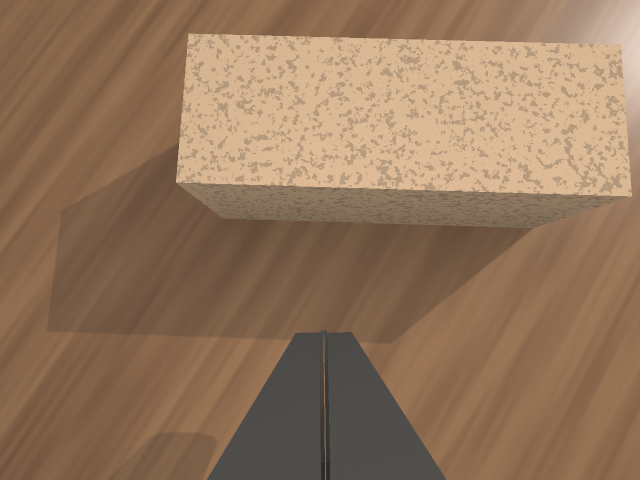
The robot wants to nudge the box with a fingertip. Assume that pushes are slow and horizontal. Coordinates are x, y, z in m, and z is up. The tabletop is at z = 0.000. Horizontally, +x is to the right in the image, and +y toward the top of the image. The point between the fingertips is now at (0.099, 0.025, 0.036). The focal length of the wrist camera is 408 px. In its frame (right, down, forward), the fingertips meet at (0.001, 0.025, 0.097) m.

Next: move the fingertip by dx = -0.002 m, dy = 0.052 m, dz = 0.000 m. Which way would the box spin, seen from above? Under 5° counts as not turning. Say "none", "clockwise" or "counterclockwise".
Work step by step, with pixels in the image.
The push goes from (323, 343) to (317, 135).
In the image, it goes mostly up.
The center of mass is at (388, 146). Projected to the push's height, it's at (396, 126).
The push's line passes left of the center of mass.
Pushing up, left of the center of mass, turns it clockwise.
Answer: clockwise

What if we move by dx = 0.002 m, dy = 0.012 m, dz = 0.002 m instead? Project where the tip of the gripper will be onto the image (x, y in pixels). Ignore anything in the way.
(333, 292)

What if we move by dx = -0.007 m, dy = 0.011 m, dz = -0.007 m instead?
(297, 295)
